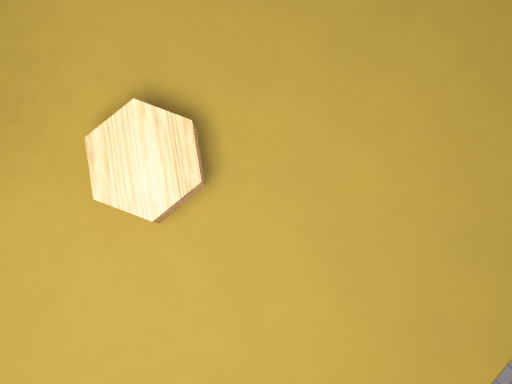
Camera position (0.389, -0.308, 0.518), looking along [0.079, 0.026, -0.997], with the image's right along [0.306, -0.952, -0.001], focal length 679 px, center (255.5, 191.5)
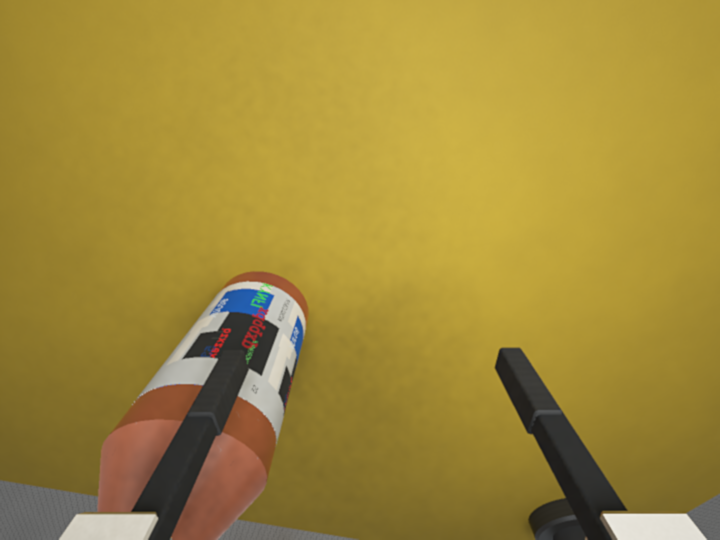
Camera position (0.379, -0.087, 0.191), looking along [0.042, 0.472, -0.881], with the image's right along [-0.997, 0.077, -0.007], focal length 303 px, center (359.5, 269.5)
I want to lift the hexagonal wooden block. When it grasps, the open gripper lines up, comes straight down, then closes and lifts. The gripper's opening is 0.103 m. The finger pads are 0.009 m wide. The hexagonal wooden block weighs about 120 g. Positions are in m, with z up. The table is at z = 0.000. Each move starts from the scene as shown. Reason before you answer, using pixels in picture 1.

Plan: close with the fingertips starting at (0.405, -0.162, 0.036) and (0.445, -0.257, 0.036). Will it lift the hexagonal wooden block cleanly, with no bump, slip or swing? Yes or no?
Open fingertips: (70, 165) and (213, 151)
Their height above the table: 0.036 m
Way in: clear.
The fingers overlap it by 0.003 m from their tips.
Width at the pads: 0.077 m
Once gripped, the pads press on it head-on.
Weight: about 120 g
Center of mass: (147, 162), 0.001 m horizontally from the middle of where it's gripped
The pads can hold that.
Answer: Yes

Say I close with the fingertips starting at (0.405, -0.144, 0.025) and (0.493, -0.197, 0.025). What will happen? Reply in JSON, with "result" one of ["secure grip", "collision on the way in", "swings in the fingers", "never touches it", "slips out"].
Open fingertips: (50, 158) and (157, 68)
Their height above the table: 0.025 m
Way in: clear.
Between the pads: nothing. They close 0.004 m to the side of it.
Answer: {"result": "never touches it"}

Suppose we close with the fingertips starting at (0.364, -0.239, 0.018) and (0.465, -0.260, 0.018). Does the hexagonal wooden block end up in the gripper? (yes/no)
Open fingertips: (156, 251) and (227, 131)
Their height above the table: 0.018 m
Way in: clear.
The fingers overlap it by 0.020 m from their tips.
They meet a corner or a slope.
That's too steep for friction to hold.
Answer: no

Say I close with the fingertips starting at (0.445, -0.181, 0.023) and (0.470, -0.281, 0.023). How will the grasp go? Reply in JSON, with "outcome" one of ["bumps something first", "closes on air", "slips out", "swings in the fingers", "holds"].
Open fingertips: (116, 122) and (255, 132)
Their height above the table: 0.023 m
Way in: a finger hits the hexagonal wooden block at (101, 125).
Answer: {"outcome": "bumps something first"}

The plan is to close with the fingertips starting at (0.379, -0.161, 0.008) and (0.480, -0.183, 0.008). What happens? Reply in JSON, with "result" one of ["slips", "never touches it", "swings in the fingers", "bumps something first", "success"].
Open fingertips: (67, 200) and (137, 84)
Their height above the table: 0.008 m
Way in: clear.
The fingers overlap it by 0.031 m from their tips.
They meet a corner or a slope.
That's too steep for friction to hold.
Answer: {"result": "slips"}

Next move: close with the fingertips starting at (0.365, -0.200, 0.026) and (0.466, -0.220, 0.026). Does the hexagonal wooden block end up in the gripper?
Open fingertips: (104, 233) and (175, 110)
Their height above the table: 0.026 m
Way in: clear.
The fingers overlap it by 0.012 m from their tips.
Width at the pads: 0.079 m
Once gripped, the pads press on it about 5° from head-on.
Weight: about 120 g
Center of mass: (147, 162), 0.000 m horizontally from the middle of where it's gripped
The pads can hold that.
Answer: Yes

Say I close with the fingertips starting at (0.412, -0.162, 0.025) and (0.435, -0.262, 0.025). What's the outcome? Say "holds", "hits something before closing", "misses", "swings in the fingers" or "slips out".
Open fingertips: (76, 156) and (216, 168)
Their height above the table: 0.025 m
Way in: clear.
The fingers overlap it by 0.013 m from their tips.
Width at the pads: 0.081 m
Once gripped, the pads press on it about 15° from head-on.
Weight: about 120 g
Center of mass: (147, 162), 0.001 m horizontally from the middle of where it's gripped
The pads can hold that.
Answer: holds

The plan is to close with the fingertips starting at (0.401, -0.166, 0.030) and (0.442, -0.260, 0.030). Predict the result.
Open fingertips: (74, 171) and (216, 158)
Their height above the table: 0.030 m
Way in: clear.
The fingers overlap it by 0.008 m from their tips.
Width at the pads: 0.077 m
Once gripped, the pads press on it head-on.
Weight: about 120 g
Center of mass: (147, 162), 0.004 m horizontally from the middle of where it's gripped
The pads can hold that.
Answer: It's held firmly, and lifts cleanly.
